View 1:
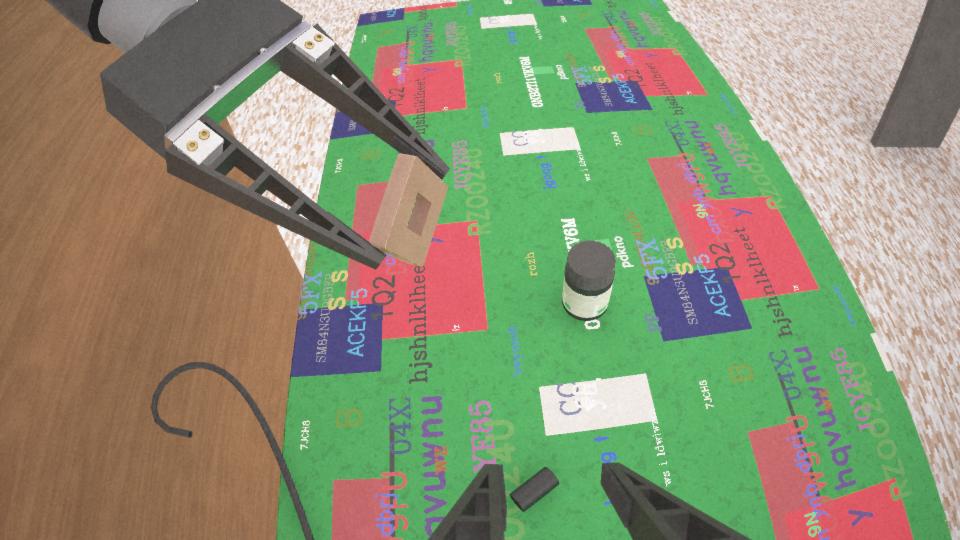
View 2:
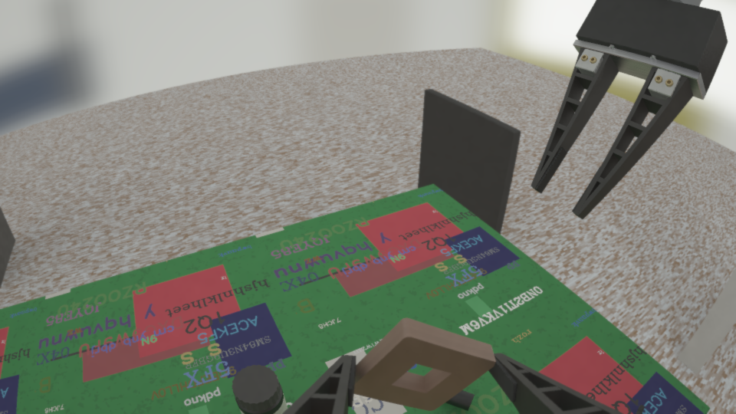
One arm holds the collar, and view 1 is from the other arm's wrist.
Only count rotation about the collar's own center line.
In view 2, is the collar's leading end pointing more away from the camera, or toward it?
Away

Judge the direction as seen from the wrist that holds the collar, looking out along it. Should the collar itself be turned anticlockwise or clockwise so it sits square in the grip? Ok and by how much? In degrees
29° anticlockwise
